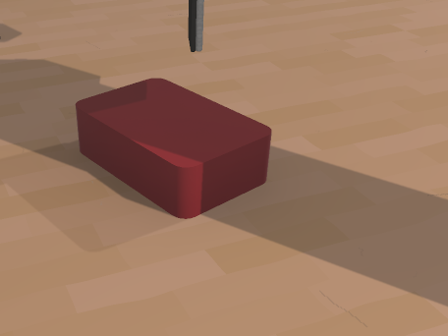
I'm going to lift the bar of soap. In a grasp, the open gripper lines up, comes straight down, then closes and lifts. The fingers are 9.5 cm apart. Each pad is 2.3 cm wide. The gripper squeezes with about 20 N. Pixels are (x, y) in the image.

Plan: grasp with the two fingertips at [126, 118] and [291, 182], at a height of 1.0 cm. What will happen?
A finger hits the bar of soap on the way in.
